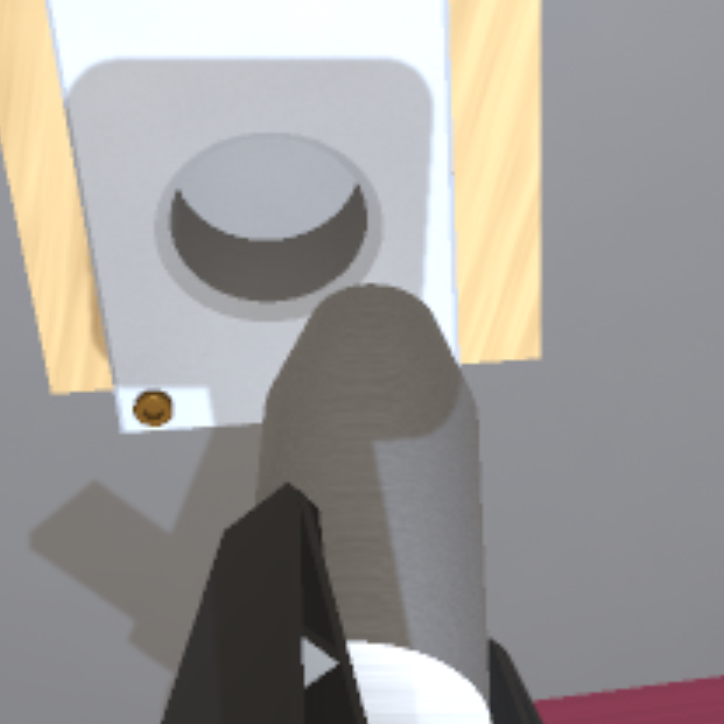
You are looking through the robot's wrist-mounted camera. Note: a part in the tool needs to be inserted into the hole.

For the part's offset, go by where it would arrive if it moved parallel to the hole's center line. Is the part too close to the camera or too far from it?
Too close

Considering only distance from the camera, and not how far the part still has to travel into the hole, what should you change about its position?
Move it farther from the camera

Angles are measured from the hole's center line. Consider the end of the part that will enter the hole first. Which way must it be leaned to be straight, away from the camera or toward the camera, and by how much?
Away from the camera, 4°

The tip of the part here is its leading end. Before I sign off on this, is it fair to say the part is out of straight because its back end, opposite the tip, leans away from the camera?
Yes

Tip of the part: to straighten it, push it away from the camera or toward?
Away

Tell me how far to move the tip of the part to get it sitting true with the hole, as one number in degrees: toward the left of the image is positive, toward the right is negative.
5°

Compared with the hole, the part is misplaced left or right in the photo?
Right

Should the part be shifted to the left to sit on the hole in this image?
Yes

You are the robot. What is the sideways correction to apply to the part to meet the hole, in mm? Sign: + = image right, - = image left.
-12.0 mm
